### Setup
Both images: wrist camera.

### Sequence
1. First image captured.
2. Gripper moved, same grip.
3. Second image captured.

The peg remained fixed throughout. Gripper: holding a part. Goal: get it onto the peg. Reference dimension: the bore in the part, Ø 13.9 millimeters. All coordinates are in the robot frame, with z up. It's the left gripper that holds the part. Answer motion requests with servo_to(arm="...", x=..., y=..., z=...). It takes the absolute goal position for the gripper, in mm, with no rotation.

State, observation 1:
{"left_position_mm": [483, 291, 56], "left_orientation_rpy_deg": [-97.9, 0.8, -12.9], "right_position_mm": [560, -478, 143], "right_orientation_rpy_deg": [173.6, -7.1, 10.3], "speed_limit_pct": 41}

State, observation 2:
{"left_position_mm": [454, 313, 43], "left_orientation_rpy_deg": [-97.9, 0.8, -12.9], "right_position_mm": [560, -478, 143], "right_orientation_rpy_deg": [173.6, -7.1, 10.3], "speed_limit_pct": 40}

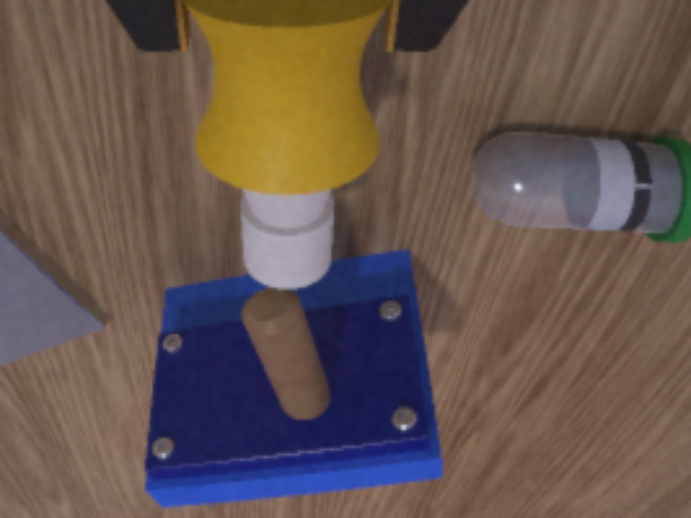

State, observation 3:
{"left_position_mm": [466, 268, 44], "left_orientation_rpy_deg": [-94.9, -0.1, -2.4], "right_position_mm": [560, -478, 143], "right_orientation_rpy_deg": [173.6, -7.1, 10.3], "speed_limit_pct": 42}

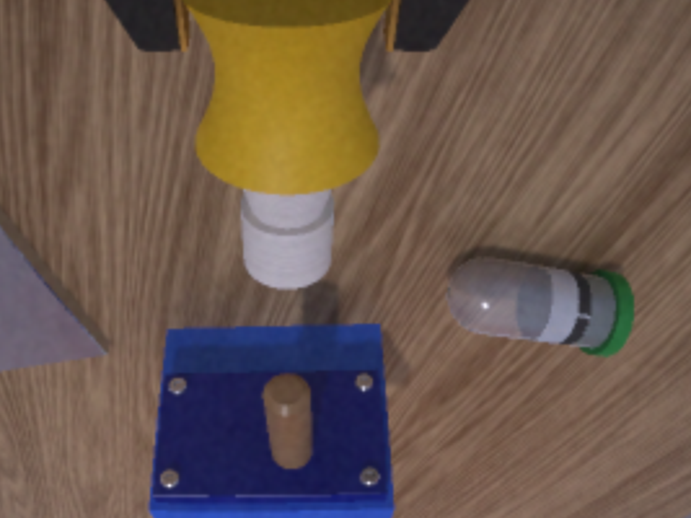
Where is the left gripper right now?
[466, 268, 44]
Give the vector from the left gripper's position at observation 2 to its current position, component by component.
[12, -45, 1]
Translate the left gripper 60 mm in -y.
servo_to(arm="left", x=466, y=208, z=44)
